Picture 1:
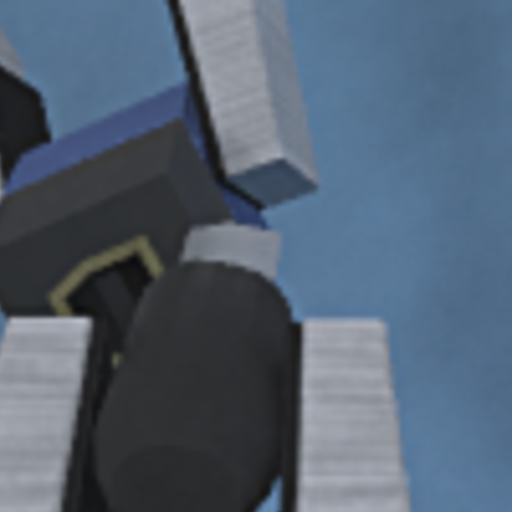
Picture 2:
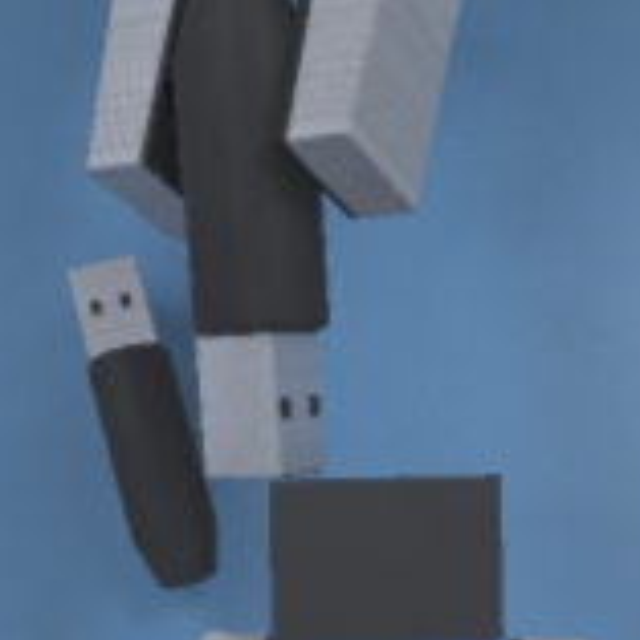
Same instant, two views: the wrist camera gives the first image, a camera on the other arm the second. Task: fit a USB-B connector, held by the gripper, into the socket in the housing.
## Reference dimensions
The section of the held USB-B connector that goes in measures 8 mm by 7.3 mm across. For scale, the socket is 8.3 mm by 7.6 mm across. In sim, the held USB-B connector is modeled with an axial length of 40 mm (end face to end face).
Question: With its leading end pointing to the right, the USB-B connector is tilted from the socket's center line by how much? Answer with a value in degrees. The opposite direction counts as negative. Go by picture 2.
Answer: +2

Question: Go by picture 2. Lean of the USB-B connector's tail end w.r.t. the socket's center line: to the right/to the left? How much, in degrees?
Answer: left, 2°

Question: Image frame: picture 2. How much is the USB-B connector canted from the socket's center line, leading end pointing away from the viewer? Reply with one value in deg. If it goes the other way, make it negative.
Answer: +6

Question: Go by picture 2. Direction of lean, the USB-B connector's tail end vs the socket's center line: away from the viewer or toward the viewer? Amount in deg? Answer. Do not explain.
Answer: toward, 6°

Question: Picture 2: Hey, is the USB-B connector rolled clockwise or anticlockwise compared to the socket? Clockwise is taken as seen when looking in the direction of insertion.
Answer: clockwise

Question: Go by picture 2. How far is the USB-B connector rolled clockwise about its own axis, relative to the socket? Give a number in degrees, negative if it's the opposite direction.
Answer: +37
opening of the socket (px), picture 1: [121, 310]
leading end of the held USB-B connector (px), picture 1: [228, 269]
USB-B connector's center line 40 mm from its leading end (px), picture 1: [176, 497]
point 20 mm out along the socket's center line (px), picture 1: [86, 436]
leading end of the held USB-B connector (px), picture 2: [272, 475]
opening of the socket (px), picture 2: [389, 478]
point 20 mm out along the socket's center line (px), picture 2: [384, 244]
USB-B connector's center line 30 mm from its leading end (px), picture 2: [247, 114]
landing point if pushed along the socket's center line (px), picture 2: [272, 481]
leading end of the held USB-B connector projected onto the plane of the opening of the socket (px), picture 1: [228, 266]

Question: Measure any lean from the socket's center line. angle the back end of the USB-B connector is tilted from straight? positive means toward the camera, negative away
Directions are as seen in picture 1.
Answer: +6°

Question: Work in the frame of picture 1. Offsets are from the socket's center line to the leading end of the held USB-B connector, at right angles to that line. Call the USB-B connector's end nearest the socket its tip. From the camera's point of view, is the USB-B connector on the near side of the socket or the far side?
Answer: The near side.

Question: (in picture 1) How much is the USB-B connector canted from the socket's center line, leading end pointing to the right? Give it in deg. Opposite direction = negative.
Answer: +2

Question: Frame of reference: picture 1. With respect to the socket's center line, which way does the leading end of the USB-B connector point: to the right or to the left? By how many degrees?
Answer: right, 2°
